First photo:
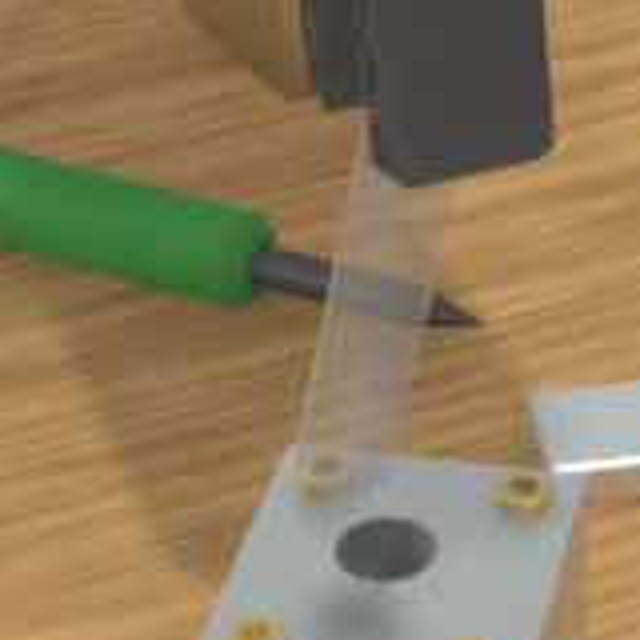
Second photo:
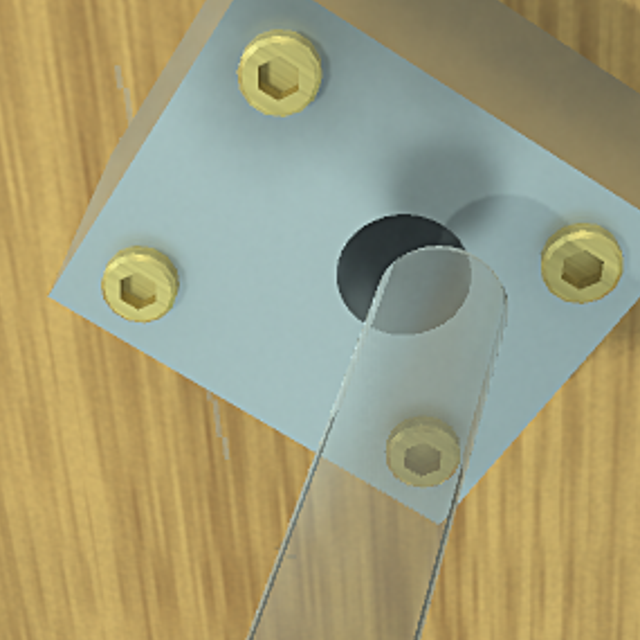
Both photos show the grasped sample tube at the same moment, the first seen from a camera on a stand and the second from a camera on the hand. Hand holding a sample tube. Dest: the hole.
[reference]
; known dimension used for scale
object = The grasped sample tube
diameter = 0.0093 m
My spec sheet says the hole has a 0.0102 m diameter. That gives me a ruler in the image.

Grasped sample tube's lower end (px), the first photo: (342, 466)
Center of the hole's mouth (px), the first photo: (386, 549)
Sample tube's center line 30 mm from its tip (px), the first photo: (394, 224)
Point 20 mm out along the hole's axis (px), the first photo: (377, 380)
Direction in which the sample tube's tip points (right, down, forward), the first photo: [-0.21, 0.76, 0.61]
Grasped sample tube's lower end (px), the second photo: (445, 295)
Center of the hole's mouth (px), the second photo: (403, 276)
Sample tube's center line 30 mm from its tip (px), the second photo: (345, 603)
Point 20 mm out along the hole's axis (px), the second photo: (396, 414)
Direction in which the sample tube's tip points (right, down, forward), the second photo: [0.29, -0.64, 0.71]
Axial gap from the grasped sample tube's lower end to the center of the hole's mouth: 8.9 mm
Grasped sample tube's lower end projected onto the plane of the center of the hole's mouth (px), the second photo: (445, 240)
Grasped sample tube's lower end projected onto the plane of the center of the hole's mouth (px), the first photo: (346, 539)
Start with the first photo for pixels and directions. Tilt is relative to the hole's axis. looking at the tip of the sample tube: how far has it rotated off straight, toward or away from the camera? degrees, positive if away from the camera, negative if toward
+7°
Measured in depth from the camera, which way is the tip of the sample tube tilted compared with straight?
Away from the camera
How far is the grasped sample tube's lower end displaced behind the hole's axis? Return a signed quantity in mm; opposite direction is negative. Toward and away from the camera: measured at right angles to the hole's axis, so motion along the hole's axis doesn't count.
2.0
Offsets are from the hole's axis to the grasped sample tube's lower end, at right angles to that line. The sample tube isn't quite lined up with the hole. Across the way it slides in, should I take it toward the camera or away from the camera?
toward
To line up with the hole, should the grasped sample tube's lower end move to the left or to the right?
Right
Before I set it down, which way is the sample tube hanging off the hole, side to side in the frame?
Left
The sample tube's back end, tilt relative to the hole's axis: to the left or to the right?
Right
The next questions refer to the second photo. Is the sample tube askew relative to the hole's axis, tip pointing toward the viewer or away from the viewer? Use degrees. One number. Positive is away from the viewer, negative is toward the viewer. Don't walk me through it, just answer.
-9
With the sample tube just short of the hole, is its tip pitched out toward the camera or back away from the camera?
Out toward the camera
